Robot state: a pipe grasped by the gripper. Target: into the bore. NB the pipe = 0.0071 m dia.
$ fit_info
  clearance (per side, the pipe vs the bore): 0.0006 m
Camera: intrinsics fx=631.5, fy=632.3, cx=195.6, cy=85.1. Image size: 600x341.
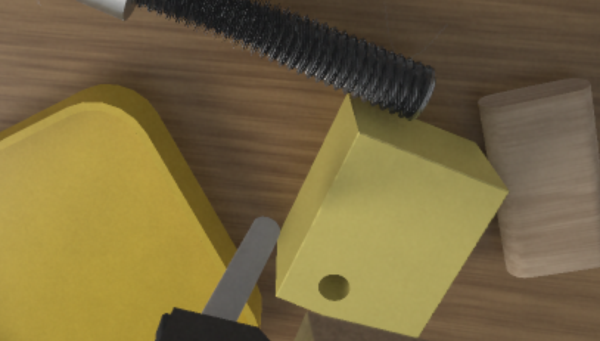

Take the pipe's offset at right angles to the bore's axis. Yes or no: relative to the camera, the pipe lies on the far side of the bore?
No
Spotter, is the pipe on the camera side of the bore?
Yes
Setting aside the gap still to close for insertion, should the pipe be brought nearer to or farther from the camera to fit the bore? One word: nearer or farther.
farther
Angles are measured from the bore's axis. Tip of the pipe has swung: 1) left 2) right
2
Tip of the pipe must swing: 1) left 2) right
1
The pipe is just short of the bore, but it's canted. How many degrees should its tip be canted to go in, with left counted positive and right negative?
+16°
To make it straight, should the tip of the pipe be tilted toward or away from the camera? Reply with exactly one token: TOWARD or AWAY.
AWAY
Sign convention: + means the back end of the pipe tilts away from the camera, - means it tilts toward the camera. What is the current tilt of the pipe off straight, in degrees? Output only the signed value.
+5
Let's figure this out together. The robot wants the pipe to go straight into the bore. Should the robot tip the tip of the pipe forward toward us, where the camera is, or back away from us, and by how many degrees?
Back away from us, 5 degrees.
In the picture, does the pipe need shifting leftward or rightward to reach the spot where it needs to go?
It needs shifting rightward.
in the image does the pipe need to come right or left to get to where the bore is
right
